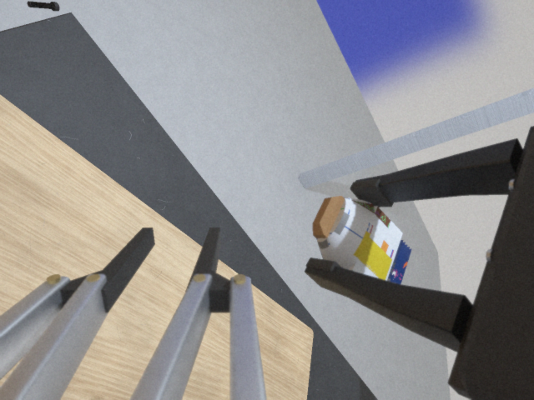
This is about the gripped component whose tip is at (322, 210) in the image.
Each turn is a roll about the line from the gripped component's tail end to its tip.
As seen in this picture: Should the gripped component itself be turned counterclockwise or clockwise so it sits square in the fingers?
Clockwise
